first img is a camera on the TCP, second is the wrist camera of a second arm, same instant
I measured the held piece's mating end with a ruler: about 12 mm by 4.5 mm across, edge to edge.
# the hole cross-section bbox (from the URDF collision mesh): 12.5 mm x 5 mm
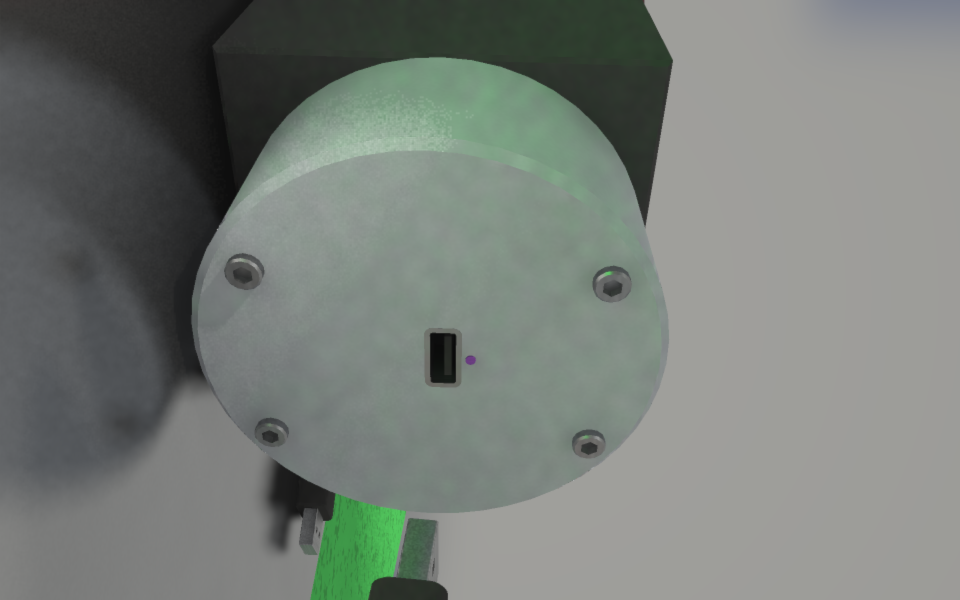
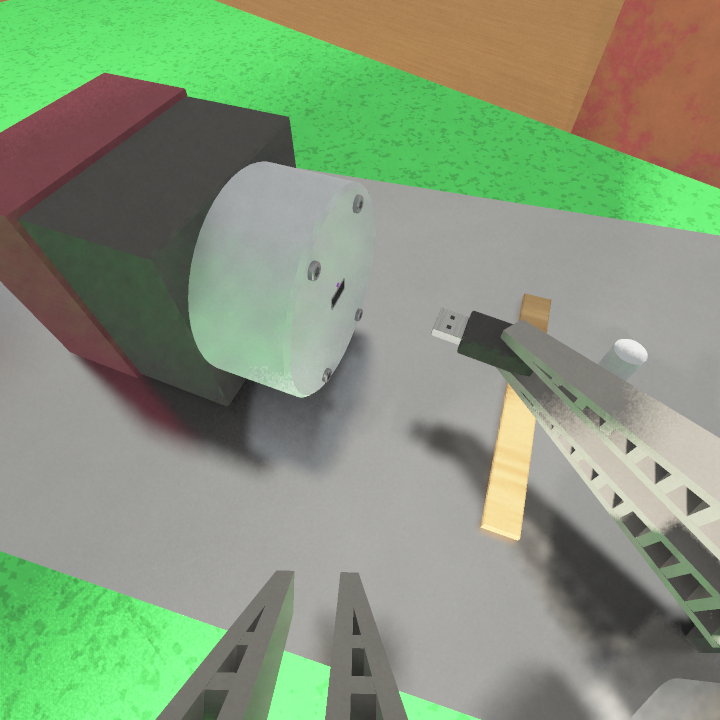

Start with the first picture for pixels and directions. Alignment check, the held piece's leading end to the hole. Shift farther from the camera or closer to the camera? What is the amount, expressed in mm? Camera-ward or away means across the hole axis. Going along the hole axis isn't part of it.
1.2 mm closer
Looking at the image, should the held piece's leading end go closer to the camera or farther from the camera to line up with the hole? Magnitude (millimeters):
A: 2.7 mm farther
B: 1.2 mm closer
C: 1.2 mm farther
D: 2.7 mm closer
B
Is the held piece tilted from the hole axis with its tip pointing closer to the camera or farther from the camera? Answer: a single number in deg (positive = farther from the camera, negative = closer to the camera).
+1
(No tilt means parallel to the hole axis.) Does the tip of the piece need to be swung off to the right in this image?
No.
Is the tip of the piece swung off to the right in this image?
Yes.
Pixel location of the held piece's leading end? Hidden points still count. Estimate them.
(424, 544)
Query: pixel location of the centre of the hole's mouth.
(443, 358)
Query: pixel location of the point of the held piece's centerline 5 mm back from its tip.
(418, 572)
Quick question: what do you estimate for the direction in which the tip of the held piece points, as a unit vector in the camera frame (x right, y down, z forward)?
[0.10, -0.56, 0.82]
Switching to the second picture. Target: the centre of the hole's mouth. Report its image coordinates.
(338, 293)
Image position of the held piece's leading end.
(435, 320)
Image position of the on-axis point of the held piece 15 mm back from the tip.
(471, 333)
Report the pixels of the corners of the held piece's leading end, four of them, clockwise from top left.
(441, 307), (438, 314), (430, 335), (432, 328)
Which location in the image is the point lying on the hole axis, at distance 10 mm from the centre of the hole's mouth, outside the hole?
(360, 300)
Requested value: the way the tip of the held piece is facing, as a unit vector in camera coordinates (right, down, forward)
[-0.92, -0.35, 0.16]
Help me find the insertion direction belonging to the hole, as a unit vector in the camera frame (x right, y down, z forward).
[-0.93, -0.30, 0.21]
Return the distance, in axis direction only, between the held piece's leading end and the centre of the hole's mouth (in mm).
42.4
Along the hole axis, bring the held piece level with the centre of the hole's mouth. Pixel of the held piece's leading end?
(339, 292)
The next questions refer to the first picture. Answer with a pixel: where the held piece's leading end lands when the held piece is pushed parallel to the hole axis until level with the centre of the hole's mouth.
(441, 363)
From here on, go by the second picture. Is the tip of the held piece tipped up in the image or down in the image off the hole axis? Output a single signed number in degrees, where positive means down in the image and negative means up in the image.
-3
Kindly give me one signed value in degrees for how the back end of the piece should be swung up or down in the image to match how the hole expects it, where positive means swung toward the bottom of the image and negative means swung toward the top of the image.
-3°
